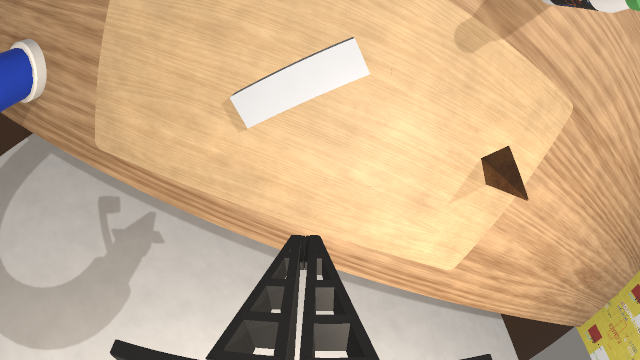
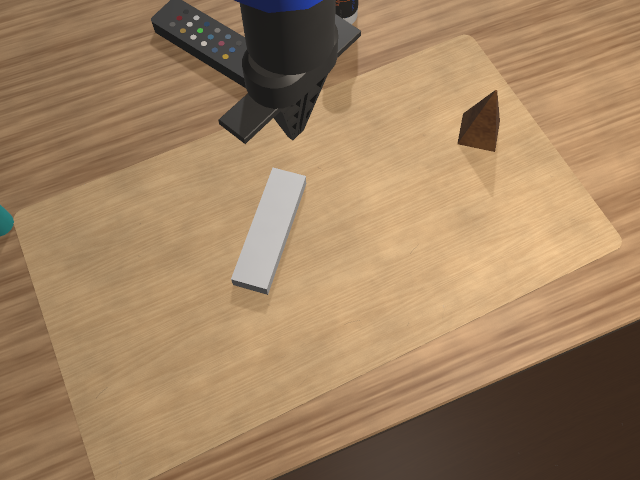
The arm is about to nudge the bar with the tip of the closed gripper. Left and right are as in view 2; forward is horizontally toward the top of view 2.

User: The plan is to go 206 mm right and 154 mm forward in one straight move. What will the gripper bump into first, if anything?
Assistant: Nothing
